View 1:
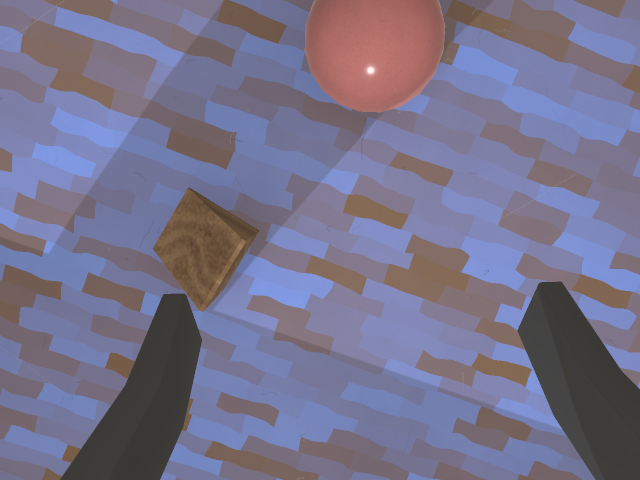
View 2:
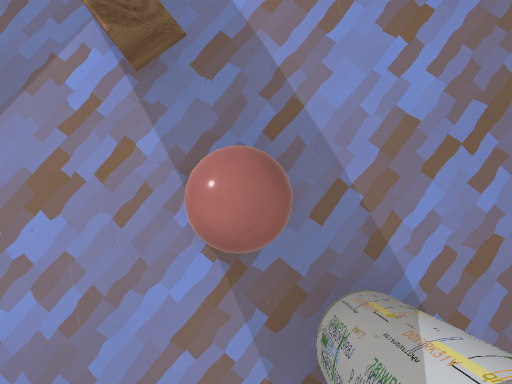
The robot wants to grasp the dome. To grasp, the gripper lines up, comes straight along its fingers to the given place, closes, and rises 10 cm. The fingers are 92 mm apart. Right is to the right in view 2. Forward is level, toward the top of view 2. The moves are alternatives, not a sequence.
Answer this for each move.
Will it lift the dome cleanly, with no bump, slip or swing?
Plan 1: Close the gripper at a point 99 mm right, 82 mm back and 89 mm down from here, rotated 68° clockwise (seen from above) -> No
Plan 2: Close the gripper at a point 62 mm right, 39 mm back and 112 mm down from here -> No
